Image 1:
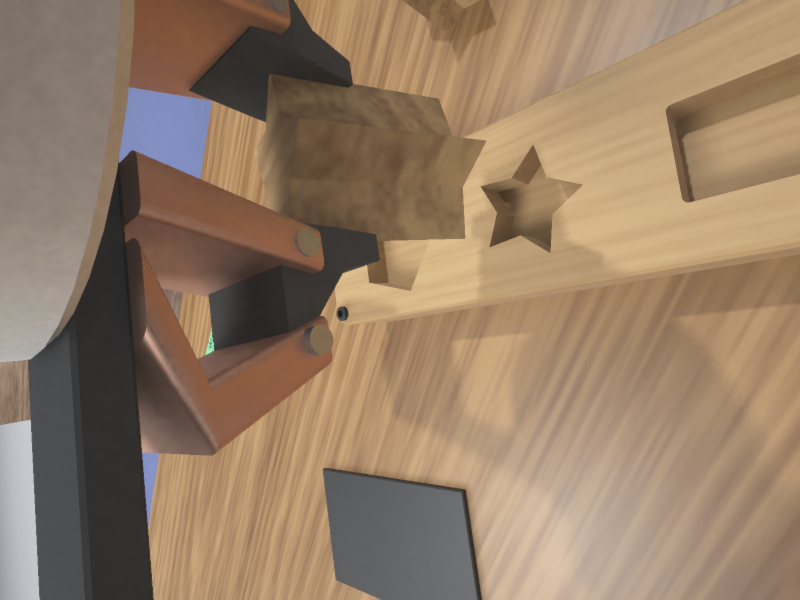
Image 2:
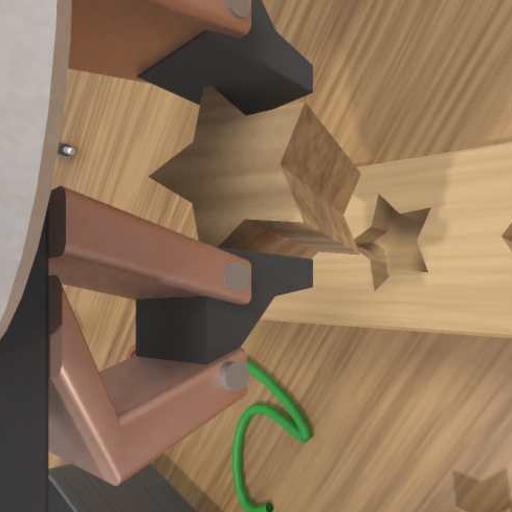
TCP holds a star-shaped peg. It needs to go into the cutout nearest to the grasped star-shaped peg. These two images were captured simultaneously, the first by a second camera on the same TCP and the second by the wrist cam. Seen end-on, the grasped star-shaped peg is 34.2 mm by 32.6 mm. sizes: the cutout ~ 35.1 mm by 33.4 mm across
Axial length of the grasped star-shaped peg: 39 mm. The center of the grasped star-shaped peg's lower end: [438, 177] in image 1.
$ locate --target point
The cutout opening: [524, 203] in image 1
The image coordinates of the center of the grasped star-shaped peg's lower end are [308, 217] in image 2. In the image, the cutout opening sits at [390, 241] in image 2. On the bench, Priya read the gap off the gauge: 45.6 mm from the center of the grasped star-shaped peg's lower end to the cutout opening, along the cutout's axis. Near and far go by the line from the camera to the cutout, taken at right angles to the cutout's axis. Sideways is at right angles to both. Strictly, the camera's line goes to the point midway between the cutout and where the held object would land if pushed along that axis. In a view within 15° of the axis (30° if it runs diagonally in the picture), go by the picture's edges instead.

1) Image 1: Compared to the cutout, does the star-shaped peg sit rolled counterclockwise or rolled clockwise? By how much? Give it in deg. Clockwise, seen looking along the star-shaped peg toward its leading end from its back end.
3° counterclockwise

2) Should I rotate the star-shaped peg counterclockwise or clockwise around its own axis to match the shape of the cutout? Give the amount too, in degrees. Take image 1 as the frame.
3° clockwise

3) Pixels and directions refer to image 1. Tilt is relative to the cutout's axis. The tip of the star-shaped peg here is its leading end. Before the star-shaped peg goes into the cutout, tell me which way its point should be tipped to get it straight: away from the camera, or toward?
Away

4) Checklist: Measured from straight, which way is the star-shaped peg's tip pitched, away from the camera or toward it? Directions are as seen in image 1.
The tip is pitched 15° toward the camera.

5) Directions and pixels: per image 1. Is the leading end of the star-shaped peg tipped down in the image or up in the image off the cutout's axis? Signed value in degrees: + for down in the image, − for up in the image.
-11

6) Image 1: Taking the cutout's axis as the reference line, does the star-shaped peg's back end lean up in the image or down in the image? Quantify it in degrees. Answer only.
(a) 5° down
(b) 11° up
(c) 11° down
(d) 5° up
c
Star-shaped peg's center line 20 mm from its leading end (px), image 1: [363, 172]
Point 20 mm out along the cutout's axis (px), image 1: [492, 193]
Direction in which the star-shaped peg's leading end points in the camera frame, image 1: [0.86, -0.09, 0.50]
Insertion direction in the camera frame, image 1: [0.67, -0.02, 0.74]
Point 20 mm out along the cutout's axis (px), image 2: [359, 233]
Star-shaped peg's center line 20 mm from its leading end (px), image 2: [275, 197]
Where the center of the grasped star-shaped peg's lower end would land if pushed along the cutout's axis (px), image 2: [390, 241]
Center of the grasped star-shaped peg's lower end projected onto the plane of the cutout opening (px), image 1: [524, 204]

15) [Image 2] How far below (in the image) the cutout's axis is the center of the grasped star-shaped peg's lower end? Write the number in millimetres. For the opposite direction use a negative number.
0

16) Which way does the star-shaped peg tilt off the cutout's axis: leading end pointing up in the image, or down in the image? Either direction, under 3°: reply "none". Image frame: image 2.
Down

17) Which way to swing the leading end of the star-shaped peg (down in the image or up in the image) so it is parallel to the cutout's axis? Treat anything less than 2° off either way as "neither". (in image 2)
Up

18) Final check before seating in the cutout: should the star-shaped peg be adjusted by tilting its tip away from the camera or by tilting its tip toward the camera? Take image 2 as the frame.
It should be adjusted by tilting its tip 17° toward the camera.
